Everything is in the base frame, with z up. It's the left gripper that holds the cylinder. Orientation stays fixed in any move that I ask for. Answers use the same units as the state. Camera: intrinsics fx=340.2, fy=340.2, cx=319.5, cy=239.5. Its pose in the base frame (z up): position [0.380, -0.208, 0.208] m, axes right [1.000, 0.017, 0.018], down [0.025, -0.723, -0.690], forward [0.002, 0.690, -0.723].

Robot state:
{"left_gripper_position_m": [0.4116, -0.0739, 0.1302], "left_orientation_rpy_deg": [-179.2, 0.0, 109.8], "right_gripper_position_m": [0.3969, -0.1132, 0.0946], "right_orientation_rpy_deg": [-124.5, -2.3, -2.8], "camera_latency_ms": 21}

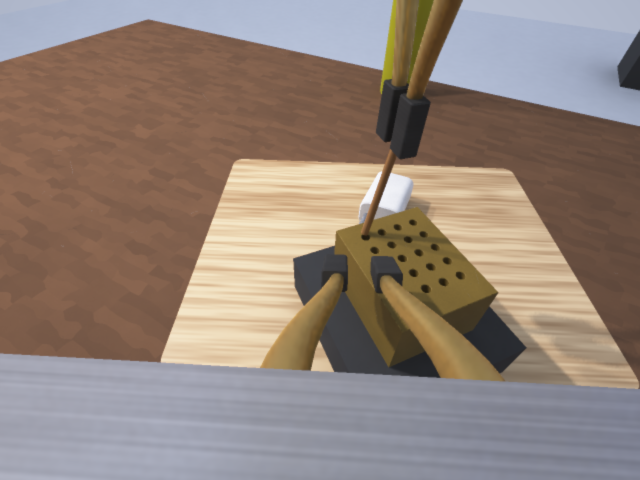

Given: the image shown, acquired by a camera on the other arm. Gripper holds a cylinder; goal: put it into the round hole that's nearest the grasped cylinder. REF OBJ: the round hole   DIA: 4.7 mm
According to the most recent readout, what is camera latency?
21 ms

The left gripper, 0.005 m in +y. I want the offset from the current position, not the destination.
[0.0000, 0.0050, 0.0000]
